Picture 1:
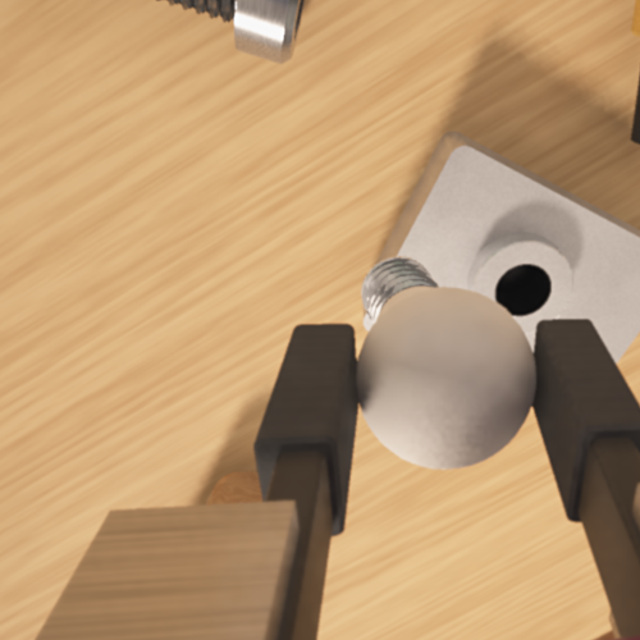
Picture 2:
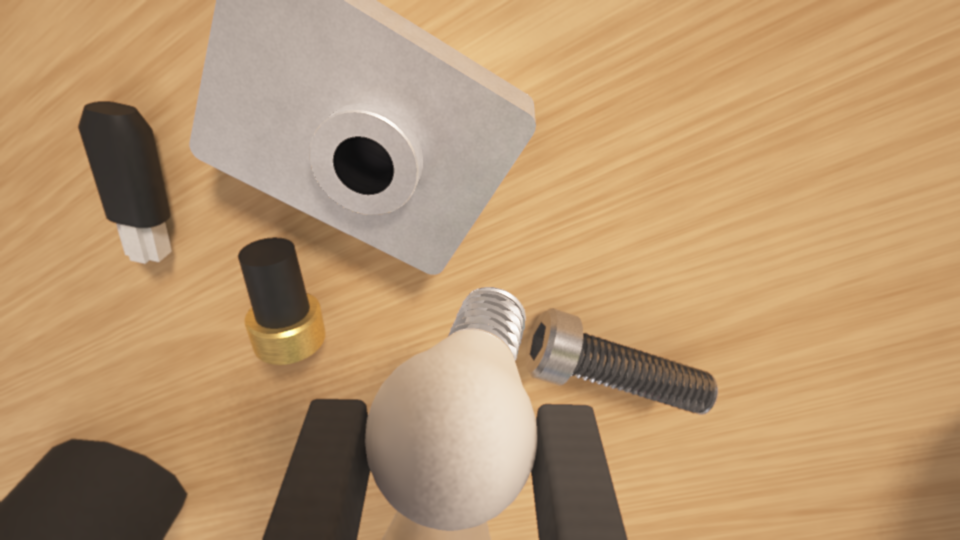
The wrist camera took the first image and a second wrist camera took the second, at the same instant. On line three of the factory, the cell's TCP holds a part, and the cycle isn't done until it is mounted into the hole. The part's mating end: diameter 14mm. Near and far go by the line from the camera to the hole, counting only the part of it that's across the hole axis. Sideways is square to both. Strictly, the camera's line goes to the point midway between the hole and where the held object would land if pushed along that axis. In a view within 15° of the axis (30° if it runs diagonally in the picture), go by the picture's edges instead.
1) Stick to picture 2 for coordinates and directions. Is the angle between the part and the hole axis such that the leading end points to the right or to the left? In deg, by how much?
10° right

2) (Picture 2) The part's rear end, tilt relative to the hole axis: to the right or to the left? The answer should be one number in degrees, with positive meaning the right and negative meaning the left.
-10

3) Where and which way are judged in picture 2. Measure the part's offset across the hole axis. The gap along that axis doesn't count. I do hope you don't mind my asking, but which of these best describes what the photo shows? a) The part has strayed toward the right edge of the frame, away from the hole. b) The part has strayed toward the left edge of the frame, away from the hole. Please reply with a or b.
a

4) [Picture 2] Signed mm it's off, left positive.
-38.7 mm

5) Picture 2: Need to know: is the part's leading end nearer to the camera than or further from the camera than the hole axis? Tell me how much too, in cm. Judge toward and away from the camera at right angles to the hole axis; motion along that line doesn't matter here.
0.62 cm further

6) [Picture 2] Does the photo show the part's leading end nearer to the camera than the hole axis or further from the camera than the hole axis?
further
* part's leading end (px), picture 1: [395, 287]
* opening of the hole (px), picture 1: [523, 290]
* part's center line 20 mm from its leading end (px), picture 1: [426, 341]
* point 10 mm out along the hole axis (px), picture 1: [534, 308]
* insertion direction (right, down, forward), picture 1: [-0.19, -0.45, 0.87]
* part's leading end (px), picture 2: [494, 311]
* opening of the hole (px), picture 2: [363, 166]
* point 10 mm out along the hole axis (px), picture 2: [351, 183]
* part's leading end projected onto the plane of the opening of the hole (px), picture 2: [499, 238]
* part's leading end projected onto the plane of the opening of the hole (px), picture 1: [386, 231]

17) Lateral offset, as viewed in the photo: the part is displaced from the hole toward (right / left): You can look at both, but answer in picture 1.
Left

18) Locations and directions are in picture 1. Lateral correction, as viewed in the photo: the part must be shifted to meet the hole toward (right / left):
Right
